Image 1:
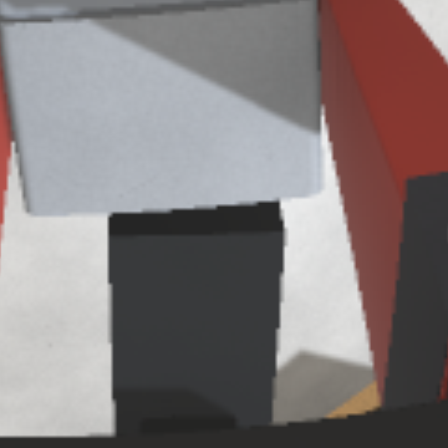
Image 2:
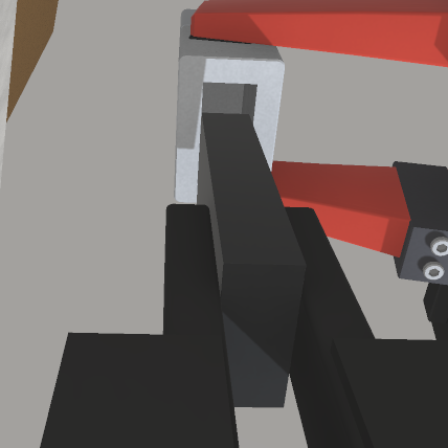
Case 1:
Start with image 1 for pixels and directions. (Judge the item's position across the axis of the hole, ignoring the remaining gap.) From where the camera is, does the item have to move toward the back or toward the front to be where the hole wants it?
front
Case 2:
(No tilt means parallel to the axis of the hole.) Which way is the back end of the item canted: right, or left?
It's canted left.
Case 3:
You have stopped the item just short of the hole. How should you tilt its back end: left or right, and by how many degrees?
Right, 4°
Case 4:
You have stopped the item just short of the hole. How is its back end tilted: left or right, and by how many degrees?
Left, 4°
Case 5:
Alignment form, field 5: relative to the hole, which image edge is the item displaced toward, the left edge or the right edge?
Right edge
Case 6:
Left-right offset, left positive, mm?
-3 mm
